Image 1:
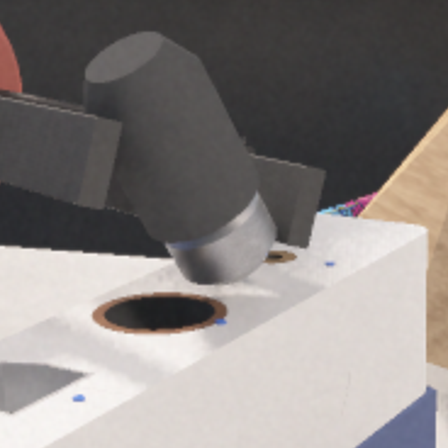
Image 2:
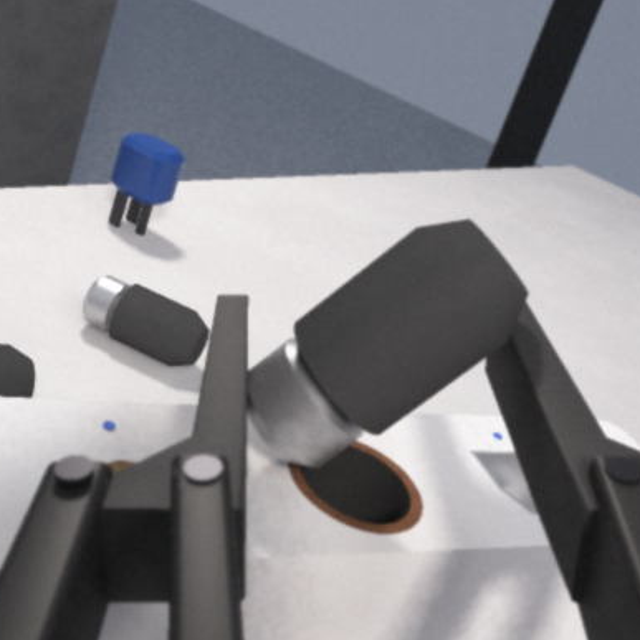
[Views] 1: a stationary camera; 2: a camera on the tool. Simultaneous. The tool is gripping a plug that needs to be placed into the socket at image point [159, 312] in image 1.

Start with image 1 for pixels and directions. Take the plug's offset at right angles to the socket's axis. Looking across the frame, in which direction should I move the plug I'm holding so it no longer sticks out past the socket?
To the left.
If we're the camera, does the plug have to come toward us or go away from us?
toward us
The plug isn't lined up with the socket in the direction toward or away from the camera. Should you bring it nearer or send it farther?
Nearer
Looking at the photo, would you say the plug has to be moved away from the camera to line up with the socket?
No
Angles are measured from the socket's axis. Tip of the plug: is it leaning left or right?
Right.
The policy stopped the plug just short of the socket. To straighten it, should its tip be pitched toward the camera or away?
Its tip should be pitched toward the camera.
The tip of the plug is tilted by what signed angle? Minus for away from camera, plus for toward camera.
-19°
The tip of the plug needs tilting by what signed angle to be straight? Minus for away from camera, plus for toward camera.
+19°
